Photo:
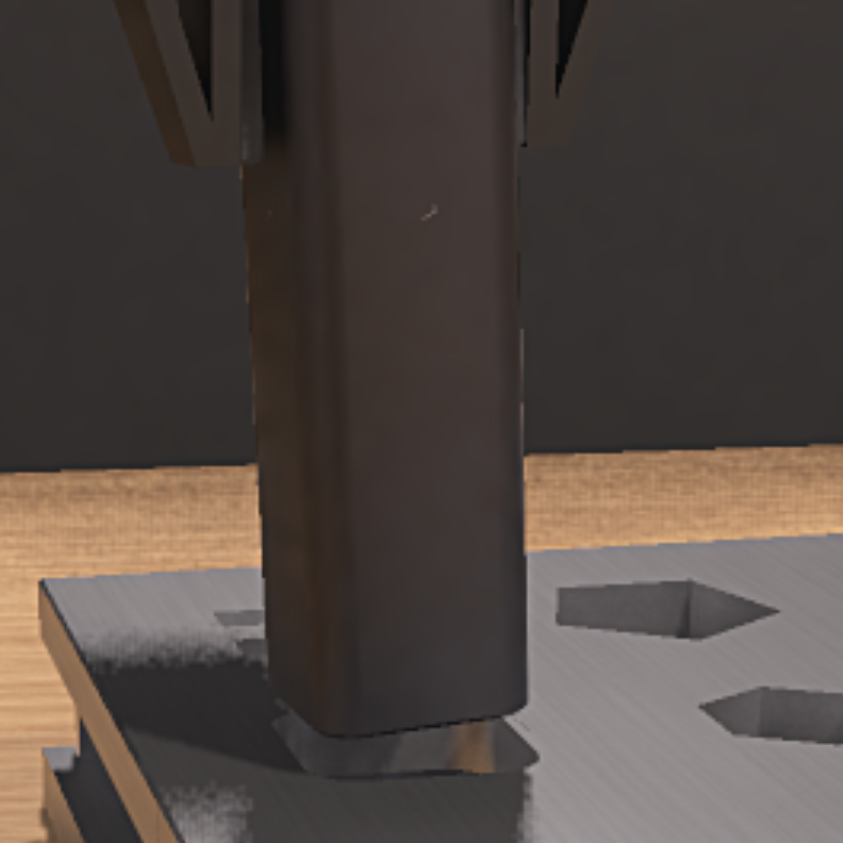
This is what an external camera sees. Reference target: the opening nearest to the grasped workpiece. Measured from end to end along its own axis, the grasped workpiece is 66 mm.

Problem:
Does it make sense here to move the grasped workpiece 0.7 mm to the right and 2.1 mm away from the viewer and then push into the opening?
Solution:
Not yet. Tilt the grasped workpiece's rear end 3° to the right, pivoting on its tip. Turn it 5° clockwise, as seen from its rear end. Then make that move, and guide it straight in.

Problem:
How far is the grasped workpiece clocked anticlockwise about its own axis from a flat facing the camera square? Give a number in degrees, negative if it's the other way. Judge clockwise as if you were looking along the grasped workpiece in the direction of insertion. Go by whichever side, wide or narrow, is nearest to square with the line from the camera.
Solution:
18
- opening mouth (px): (403, 739)
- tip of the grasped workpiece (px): (396, 697)
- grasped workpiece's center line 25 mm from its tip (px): (385, 413)

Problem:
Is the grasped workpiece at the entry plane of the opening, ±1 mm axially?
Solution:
no
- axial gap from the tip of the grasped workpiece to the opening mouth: 4.5 mm
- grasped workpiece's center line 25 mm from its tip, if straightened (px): (400, 411)
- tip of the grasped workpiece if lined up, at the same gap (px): (404, 690)
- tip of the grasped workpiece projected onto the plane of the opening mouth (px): (395, 747)
